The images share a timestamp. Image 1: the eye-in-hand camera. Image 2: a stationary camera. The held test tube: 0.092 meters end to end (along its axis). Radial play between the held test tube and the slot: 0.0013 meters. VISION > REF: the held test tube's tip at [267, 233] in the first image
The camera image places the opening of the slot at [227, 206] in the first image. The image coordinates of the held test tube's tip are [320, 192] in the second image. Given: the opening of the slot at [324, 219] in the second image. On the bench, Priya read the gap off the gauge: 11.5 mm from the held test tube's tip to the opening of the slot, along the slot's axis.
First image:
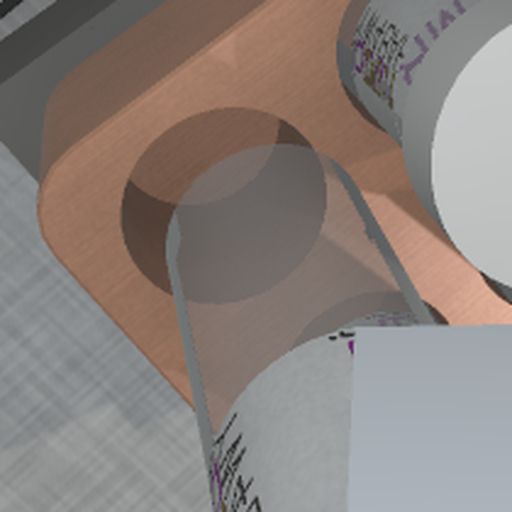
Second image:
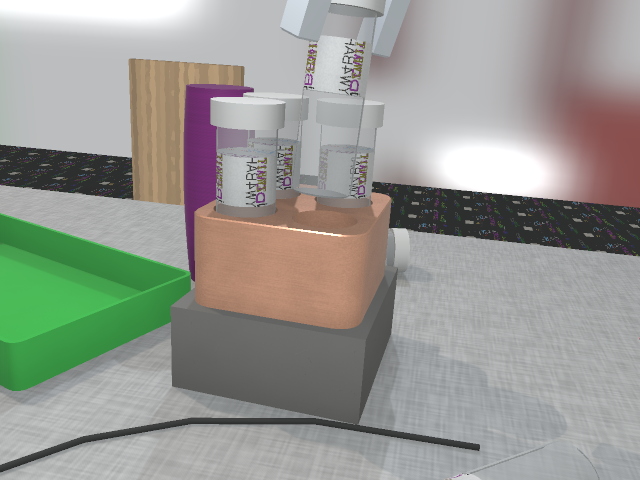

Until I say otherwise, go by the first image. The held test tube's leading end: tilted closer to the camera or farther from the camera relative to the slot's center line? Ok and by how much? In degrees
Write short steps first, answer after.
If it were straight, the held test tube would be seen about 25° from end-on
It's seen about 31° from end-on
Its tail end leans 31 - 25 = 6° farther from the camera, so its leading end points closer to the camera
=> 6 degrees closer
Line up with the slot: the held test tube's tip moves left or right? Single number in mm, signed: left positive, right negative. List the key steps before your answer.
Leading end at [267, 233], slot at [227, 206]
Gap along the axis ≈ 11.5 mm
Pushed straight in, it lands at [254, 203]
Its miss has a component of 26.5 px right
Scale that way ≈ 6.9 px/mm
Offset = 26.5 / 6.9 = 3.8 mm
=> 3.8
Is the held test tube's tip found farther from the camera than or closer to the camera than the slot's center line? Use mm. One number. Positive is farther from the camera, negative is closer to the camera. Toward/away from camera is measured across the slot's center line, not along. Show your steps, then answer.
The first image: leading end at [267, 233], slot at [227, 206]
The second image: leading end at [320, 192], slot at [324, 219]
Let g be the gap along the axis, d the offset away from the first image's camera, and s the offset to the right in the first image
s ≈ 3.8 mm
In the first image it looks 5.6 mm out along the axis: 0.39 g + 0.92 d - 0.03 s = 5.6
In the second image it looks 11.9 mm out along the axis: 0.96 g + 0.23 d + 0.13 s = 11.9
Solving: g = 11.6 mm, d = 1.3 mm
=> 1.3
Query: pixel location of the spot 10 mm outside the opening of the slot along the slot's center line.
[236, 232]
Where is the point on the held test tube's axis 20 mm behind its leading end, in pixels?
[296, 312]
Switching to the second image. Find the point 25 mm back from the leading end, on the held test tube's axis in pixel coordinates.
[327, 138]
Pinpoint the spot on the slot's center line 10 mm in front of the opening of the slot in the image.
[326, 198]
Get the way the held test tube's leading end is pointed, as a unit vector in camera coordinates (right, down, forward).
[-0.13, 0.97, 0.22]
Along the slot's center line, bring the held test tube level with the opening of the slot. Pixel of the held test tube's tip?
[319, 216]
